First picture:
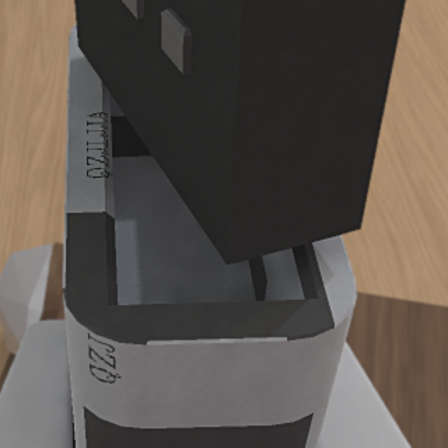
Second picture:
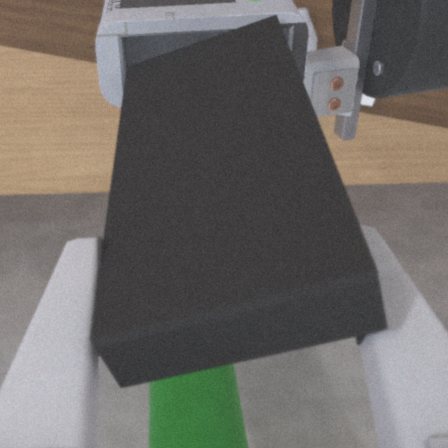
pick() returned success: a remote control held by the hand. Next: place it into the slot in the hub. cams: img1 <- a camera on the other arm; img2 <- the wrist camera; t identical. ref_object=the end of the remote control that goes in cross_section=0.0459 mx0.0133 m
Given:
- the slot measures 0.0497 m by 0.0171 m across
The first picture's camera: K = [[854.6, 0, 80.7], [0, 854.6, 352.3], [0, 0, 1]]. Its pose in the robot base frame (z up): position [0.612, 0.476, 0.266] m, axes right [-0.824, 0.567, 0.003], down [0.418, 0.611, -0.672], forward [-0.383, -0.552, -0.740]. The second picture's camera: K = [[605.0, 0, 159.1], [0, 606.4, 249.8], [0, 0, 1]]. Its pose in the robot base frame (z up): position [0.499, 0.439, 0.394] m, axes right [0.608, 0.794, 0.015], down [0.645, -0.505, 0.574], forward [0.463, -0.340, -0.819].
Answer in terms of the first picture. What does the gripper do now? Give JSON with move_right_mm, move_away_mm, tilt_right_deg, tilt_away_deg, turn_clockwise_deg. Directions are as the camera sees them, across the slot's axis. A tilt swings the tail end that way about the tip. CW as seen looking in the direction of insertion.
{"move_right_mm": -0.8, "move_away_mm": 0.0, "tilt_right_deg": 2, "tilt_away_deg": -1, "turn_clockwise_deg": 17}
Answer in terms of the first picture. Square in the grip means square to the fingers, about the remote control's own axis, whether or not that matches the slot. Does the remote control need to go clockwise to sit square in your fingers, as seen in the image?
Yes
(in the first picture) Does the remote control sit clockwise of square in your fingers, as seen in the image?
No
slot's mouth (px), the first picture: [189, 140]
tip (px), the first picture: [197, 132]
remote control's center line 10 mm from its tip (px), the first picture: [199, 45]
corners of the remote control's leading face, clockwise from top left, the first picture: [89, 56], [171, 38], [342, 234], [232, 263]
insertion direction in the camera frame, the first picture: [0.05, 0.68, 0.74]
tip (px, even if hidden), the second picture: [205, 60]
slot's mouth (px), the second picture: [205, 62]
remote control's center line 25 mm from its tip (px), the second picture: [210, 97]
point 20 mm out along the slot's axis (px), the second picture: [210, 88]
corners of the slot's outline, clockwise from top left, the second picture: [121, 37], [290, 29], [285, 85], [125, 93]
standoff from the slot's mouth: 1.0 mm
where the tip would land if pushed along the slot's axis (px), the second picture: [205, 59]
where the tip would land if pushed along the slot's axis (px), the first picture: [196, 140]
